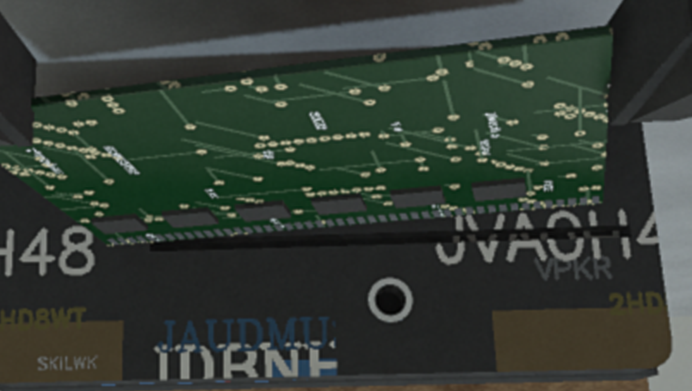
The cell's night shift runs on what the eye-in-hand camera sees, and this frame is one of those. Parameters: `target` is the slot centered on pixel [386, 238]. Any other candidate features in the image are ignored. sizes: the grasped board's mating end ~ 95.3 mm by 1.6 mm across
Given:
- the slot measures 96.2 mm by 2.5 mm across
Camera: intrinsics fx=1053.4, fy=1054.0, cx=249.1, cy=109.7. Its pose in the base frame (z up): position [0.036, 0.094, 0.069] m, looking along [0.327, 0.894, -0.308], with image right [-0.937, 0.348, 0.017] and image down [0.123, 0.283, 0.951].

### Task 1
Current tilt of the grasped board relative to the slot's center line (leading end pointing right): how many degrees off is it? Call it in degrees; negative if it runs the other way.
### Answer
12
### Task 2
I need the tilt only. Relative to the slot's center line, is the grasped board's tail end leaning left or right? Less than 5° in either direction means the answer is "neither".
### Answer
Left
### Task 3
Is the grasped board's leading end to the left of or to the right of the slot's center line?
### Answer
Left
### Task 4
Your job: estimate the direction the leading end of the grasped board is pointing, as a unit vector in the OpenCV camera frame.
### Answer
[0.27, 0.41, 0.87]
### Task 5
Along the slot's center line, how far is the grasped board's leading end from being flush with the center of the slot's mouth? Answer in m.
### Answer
Can't tell exactly when looking along the axis: about 0.0060 to 0.0280 m. A side view would settle it.
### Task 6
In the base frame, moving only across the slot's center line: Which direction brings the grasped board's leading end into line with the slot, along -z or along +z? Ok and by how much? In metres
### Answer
+z, 0.0011 m
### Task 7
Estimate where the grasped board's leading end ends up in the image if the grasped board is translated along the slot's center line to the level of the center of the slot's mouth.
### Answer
(340, 234)
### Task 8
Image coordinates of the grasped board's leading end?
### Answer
(340, 221)
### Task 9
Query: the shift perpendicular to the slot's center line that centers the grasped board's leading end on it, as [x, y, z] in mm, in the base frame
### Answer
[-8.9, 2.6, 1.1]
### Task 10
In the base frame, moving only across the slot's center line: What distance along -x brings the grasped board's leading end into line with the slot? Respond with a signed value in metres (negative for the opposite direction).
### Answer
0.0089
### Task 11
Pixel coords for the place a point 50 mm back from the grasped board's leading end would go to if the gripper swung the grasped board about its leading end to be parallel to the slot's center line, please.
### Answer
(344, 151)
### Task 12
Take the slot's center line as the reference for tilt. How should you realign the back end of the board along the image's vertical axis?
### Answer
Tilt it down
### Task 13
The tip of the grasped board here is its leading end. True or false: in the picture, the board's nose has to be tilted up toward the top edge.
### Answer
True
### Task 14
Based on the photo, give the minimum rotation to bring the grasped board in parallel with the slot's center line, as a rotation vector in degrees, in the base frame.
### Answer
[-7, 2, -12]
